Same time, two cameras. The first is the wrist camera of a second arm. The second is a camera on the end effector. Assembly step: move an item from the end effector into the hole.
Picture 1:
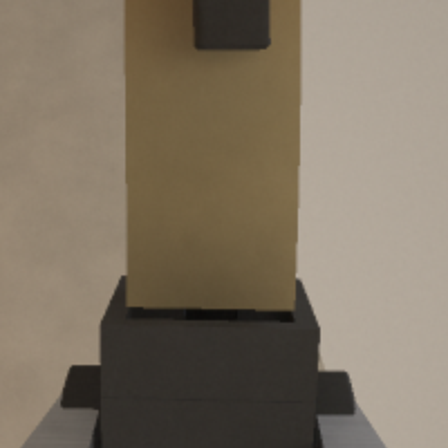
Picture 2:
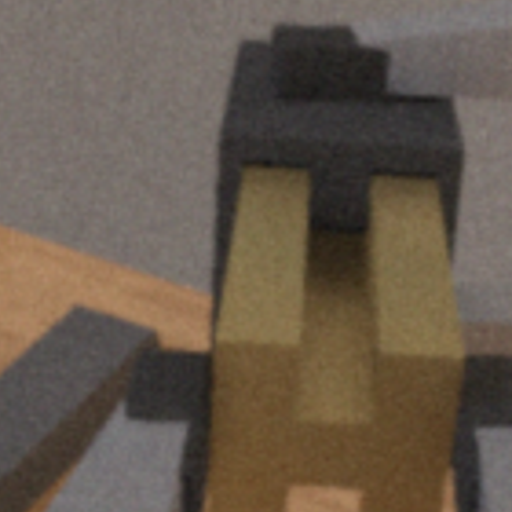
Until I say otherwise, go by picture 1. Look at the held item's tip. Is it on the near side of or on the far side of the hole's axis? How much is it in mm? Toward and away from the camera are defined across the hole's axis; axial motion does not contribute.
0 mm

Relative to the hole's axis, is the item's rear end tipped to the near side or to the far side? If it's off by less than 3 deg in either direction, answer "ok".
ok

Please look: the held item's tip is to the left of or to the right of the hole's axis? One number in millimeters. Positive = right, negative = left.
0

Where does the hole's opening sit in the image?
(210, 299)

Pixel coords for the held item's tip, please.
(211, 288)

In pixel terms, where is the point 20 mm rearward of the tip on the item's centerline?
(212, 163)

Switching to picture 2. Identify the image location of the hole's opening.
(333, 254)

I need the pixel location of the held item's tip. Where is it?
(333, 259)

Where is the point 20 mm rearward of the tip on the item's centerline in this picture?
(332, 329)

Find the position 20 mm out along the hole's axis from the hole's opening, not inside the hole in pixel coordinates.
(332, 322)

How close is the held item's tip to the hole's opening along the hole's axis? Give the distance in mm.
2 mm

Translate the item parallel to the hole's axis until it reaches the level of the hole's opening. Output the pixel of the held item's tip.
(333, 254)

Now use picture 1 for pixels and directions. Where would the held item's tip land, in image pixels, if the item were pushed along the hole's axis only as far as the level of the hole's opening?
(210, 299)

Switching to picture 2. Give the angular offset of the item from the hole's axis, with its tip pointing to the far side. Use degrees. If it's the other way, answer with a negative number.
0
